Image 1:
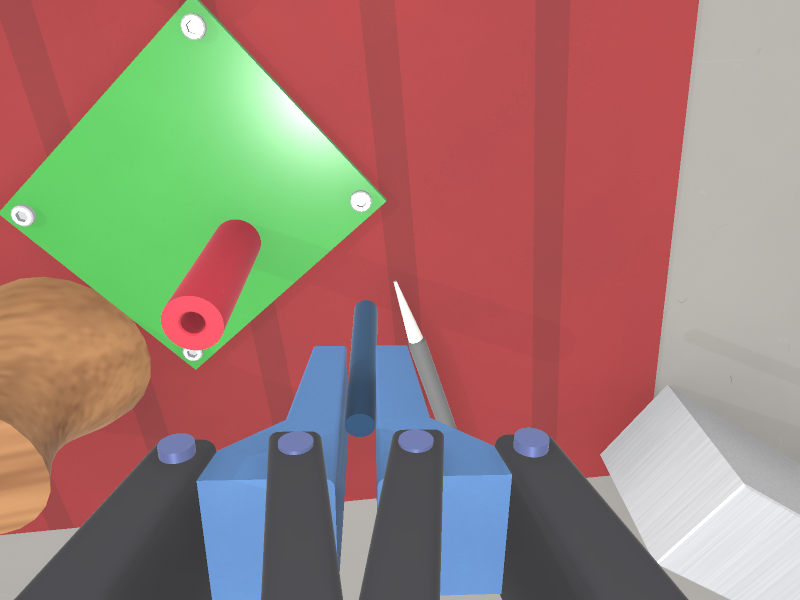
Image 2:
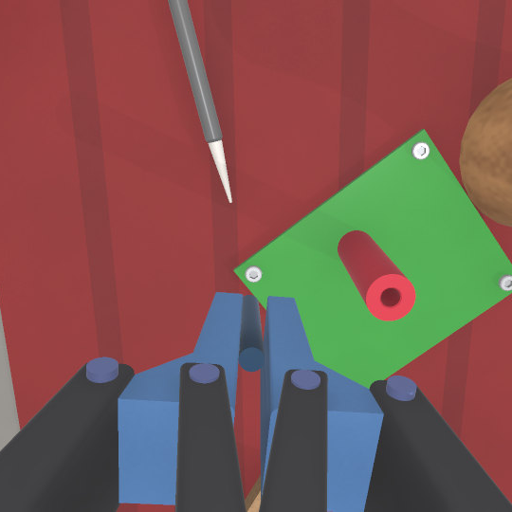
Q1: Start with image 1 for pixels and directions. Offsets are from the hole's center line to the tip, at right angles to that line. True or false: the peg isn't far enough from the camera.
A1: True

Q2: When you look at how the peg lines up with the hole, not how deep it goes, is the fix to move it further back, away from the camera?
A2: Yes

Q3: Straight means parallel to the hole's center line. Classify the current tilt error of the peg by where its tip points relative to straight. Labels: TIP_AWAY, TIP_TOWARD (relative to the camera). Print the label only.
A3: TIP_TOWARD

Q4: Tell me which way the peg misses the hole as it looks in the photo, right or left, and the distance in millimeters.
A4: Right, 36.7 millimeters

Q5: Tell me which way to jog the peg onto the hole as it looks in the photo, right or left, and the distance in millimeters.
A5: Left, 36.7 millimeters
